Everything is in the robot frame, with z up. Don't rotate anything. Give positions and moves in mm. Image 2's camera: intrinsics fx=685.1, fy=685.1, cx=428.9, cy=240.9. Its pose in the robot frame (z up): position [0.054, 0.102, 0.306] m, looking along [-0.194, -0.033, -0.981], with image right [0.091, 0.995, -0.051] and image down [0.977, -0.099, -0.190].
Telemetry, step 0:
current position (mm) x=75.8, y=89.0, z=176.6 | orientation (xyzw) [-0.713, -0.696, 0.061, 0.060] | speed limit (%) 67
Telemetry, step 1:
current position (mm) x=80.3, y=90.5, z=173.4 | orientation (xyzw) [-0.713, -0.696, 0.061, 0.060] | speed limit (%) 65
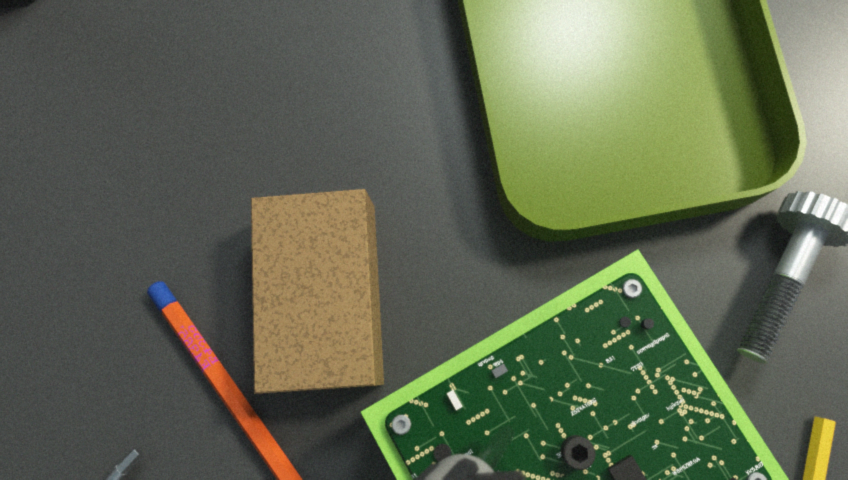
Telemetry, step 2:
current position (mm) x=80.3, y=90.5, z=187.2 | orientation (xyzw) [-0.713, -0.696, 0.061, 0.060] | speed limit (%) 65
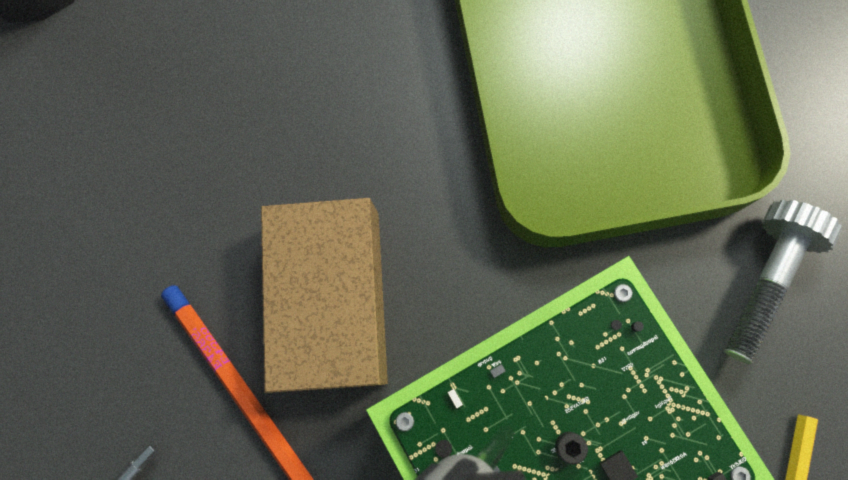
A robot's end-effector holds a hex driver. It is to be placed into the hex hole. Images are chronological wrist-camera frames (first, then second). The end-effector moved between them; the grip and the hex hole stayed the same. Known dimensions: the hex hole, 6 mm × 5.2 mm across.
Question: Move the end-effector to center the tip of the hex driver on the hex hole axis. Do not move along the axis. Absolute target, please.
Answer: x=88.9, y=113.3, z=187.2
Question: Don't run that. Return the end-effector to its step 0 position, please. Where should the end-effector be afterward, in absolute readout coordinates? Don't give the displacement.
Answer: x=75.8, y=89.0, z=176.6
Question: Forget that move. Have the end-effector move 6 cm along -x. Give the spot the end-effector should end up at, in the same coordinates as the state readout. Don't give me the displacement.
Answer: x=20.3, y=90.5, z=187.2
